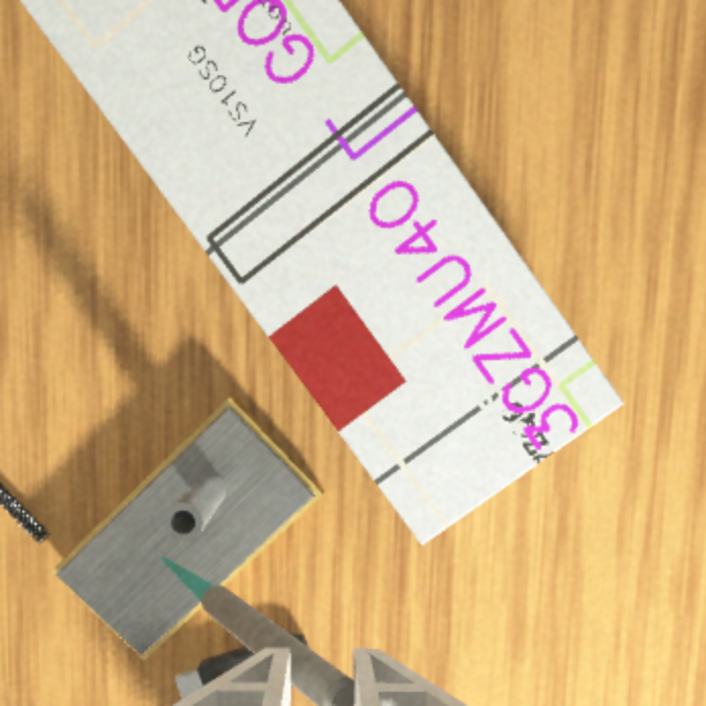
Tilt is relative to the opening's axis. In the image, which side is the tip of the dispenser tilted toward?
Left
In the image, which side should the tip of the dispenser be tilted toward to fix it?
Right
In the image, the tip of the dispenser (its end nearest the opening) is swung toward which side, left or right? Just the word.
left
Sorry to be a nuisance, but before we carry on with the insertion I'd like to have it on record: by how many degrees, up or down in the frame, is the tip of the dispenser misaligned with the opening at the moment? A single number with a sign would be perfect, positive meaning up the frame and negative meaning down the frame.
+2°
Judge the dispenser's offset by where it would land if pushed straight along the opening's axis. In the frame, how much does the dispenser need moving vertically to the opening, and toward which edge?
4.5 mm, toward the top edge
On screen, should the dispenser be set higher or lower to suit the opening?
higher
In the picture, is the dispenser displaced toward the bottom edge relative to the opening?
Yes
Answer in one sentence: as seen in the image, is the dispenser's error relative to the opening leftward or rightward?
Its error is leftward.
